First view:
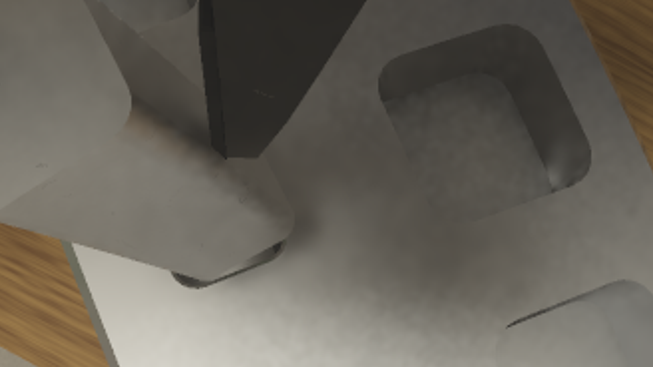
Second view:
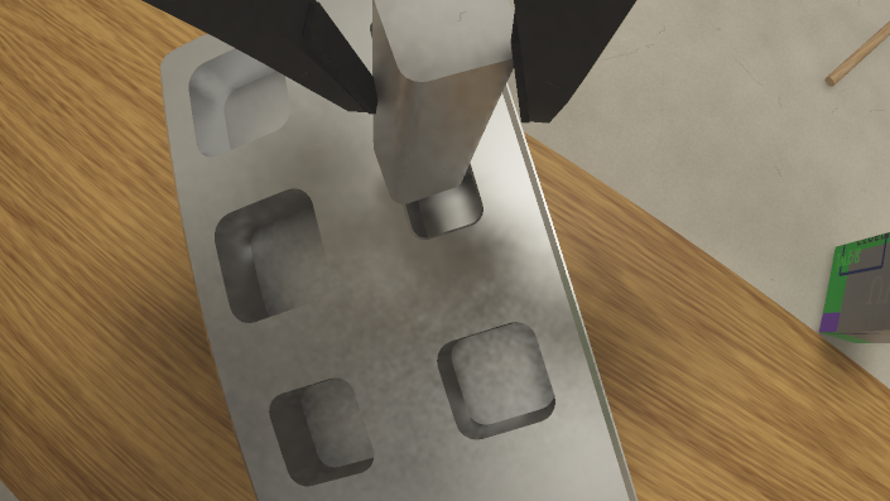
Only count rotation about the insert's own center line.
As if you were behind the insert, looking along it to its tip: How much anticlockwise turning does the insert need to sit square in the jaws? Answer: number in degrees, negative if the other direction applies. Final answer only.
-28
